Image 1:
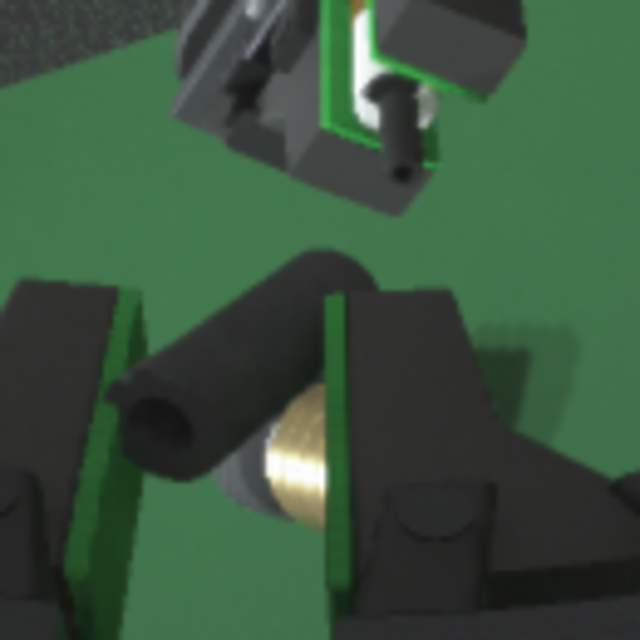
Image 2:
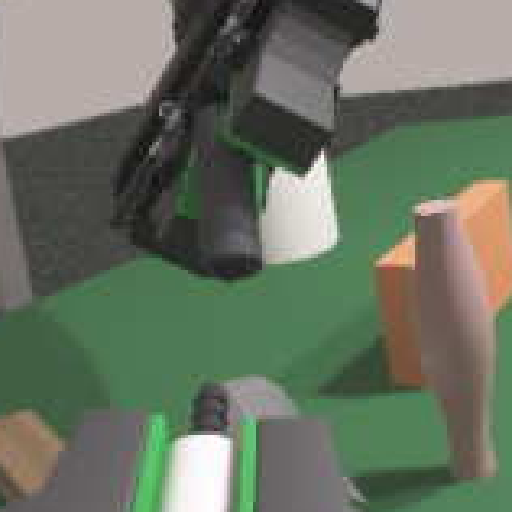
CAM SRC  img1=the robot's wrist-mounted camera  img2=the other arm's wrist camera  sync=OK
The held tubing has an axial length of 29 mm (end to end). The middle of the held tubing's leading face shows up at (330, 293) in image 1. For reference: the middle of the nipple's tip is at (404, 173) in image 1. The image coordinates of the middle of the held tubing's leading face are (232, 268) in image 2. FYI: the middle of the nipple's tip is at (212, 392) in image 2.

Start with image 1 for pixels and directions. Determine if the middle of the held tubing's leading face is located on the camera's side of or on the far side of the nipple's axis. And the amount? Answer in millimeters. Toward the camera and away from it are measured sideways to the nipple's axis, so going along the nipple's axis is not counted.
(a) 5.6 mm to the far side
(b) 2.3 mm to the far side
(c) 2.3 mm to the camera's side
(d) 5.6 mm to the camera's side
c
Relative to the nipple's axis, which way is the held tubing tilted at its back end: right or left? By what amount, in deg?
21.8 degrees left
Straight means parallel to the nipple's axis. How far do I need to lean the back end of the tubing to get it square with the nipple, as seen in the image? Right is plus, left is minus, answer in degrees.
21.8°
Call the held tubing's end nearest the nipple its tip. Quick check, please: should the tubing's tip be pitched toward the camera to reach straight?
Yes
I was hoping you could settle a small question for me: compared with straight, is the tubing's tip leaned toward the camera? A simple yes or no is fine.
No
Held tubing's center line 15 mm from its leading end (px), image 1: (254, 355)
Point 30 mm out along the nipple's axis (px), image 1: (424, 376)
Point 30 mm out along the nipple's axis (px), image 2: (225, 275)
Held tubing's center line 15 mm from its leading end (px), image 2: (226, 188)
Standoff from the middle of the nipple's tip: 20.9 mm
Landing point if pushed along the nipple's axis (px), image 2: (224, 351)
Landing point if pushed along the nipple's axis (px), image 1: (329, 159)
